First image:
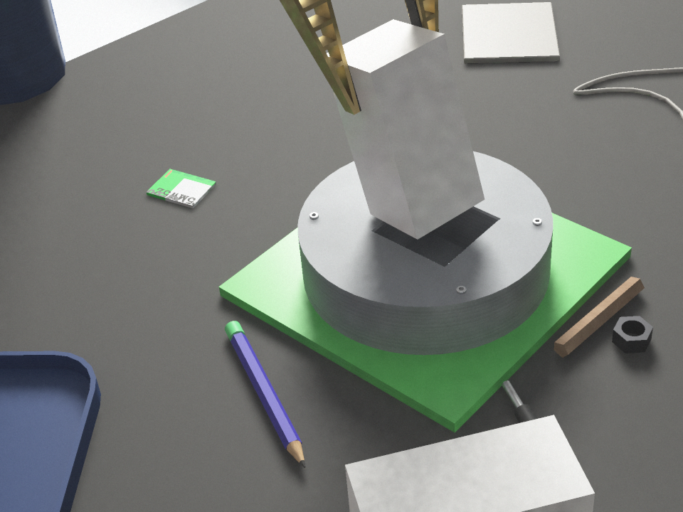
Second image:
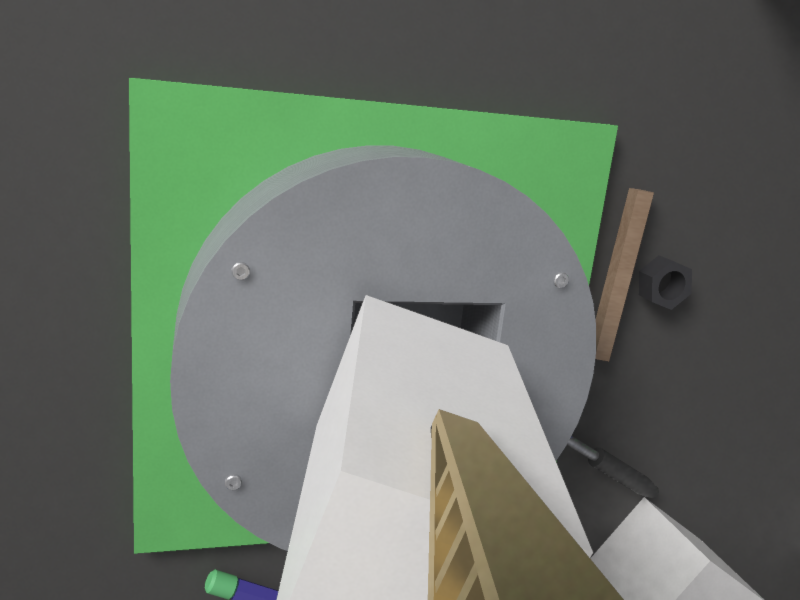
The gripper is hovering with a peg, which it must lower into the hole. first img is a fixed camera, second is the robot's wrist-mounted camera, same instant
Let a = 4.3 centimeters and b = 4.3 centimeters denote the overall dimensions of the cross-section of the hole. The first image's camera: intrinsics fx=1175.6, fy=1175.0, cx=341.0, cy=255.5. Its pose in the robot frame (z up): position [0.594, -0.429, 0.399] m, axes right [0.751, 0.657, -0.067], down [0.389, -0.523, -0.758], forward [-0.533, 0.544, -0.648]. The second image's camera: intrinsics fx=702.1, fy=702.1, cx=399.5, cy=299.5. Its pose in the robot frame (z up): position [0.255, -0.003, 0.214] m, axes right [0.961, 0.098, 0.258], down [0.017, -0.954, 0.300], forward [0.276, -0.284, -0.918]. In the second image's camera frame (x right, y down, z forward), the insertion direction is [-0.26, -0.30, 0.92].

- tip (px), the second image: (410, 386)
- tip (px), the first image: (426, 207)
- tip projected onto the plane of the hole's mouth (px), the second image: (403, 374)
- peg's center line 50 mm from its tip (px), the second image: (415, 487)
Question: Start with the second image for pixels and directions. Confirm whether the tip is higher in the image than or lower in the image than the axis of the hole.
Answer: higher
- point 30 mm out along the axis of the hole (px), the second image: (458, 424)
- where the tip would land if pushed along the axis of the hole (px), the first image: (427, 219)
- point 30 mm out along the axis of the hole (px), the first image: (435, 175)
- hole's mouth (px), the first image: (436, 224)
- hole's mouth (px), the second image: (423, 376)
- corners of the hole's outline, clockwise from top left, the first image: (373, 230), (428, 187), (498, 218), (444, 265)
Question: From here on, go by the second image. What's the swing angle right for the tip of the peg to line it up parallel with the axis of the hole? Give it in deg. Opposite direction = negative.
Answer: -15
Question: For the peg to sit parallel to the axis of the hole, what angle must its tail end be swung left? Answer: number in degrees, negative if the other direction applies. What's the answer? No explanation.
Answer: -15
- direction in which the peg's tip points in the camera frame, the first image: [0.27, 0.82, 0.50]
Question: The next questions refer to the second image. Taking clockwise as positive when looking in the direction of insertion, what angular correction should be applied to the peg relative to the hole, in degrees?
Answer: -15°
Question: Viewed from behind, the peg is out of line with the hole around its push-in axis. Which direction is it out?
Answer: Clockwise
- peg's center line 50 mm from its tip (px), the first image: (401, 116)
